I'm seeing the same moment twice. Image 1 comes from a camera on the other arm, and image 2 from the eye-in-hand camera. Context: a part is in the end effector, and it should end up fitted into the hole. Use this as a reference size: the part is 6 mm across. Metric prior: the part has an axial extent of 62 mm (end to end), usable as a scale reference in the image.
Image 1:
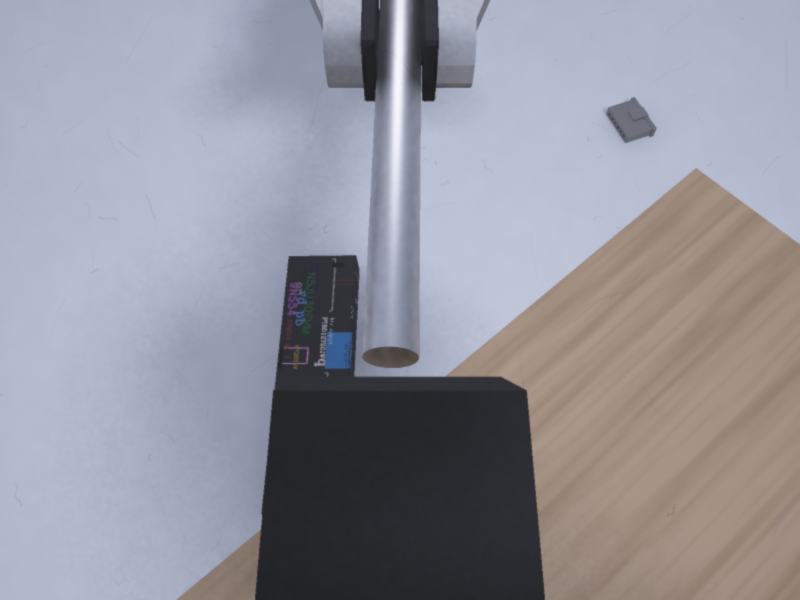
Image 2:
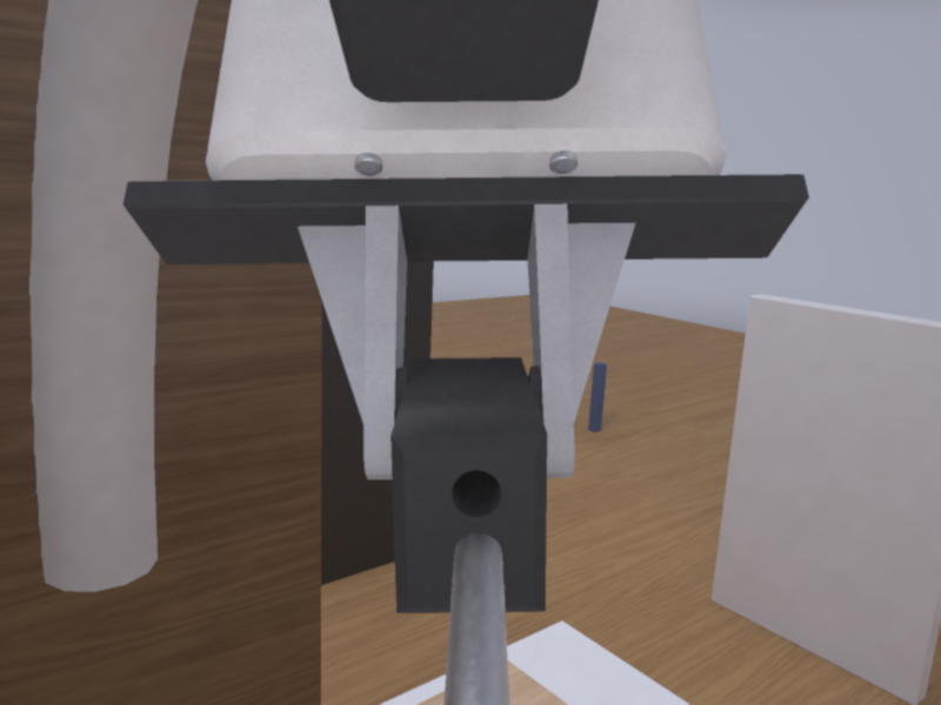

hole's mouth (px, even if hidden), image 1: (390, 395)
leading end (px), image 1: (390, 357)
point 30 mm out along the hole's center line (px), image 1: (392, 137)
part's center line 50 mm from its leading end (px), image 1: (400, 26)
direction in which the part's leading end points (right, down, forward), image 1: [-0.02, 0.89, -0.46]
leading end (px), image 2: (478, 555)
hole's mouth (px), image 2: (476, 493)
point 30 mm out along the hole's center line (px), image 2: (480, 619)
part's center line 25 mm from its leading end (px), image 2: (476, 690)
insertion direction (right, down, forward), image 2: [-0.01, -0.20, 0.98]
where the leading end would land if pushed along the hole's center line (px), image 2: (477, 534)
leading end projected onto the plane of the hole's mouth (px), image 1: (390, 412)
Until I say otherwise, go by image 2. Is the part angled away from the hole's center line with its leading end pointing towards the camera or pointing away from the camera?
towards
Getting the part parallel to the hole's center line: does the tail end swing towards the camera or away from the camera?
towards
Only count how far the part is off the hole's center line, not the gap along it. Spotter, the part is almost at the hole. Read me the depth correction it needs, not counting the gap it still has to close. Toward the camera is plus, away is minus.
+6 mm
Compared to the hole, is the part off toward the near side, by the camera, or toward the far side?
Toward the far side, 6 mm.
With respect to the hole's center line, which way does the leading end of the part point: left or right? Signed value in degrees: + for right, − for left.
1
